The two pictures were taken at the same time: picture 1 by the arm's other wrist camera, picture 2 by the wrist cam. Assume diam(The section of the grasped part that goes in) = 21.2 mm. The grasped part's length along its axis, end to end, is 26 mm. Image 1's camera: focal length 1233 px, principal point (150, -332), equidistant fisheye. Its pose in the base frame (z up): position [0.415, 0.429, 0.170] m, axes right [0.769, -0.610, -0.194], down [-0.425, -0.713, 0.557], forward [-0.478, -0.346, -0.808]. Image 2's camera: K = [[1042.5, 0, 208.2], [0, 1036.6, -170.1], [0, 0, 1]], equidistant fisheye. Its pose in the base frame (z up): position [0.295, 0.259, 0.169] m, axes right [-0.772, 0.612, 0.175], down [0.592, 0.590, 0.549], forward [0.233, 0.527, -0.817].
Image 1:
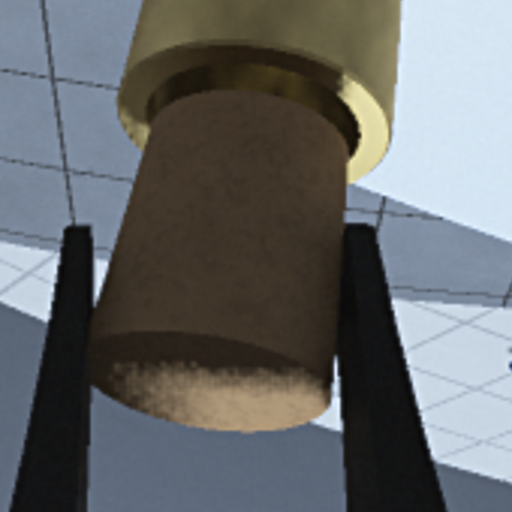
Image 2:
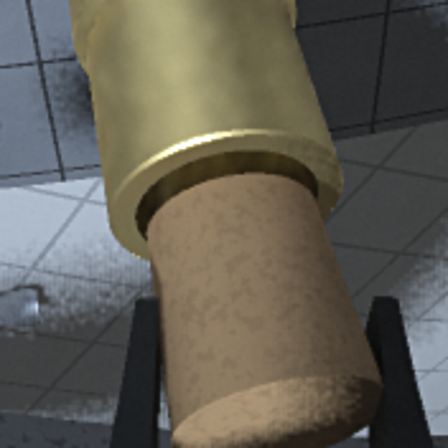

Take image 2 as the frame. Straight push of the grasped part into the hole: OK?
Yes. It's lined up and straight, so guide it straight in.

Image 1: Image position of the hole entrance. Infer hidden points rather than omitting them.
(252, 128)

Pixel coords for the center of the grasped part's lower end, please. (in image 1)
(248, 149)

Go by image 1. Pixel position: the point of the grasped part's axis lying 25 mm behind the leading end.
(206, 373)

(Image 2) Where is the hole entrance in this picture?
(227, 207)

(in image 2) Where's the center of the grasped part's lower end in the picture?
(232, 225)

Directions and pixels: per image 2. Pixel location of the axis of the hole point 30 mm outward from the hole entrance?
(283, 434)

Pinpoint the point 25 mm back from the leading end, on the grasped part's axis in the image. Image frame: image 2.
(278, 414)

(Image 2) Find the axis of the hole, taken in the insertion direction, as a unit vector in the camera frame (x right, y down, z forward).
[-0.17, -0.55, 0.82]

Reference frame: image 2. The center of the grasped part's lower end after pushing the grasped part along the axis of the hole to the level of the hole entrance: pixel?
(228, 207)

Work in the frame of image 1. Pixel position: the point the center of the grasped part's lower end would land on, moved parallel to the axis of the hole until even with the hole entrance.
(252, 128)
